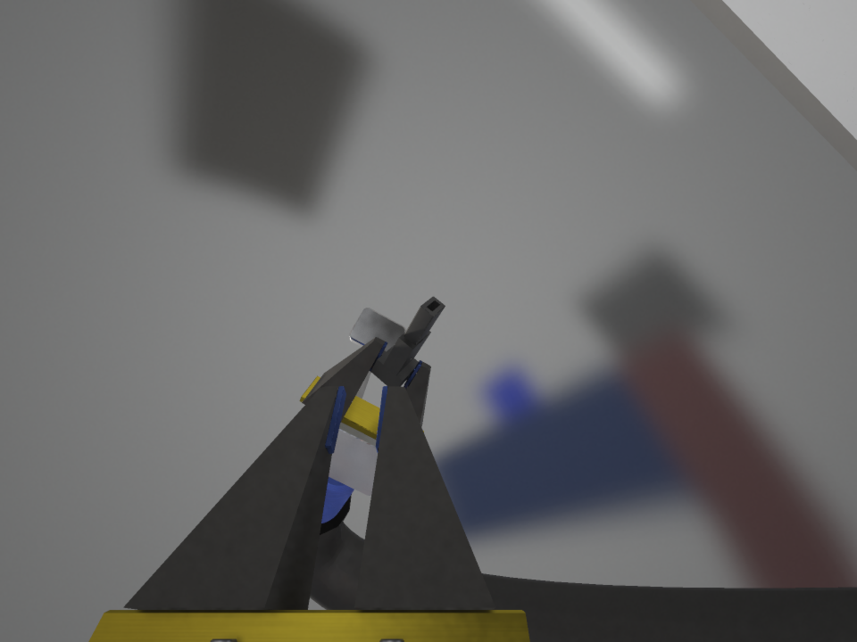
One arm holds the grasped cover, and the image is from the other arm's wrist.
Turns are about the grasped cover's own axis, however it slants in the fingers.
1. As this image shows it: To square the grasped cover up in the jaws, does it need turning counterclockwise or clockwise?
Counterclockwise
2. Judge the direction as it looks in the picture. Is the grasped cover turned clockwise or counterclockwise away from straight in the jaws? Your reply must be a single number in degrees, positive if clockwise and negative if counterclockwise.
16
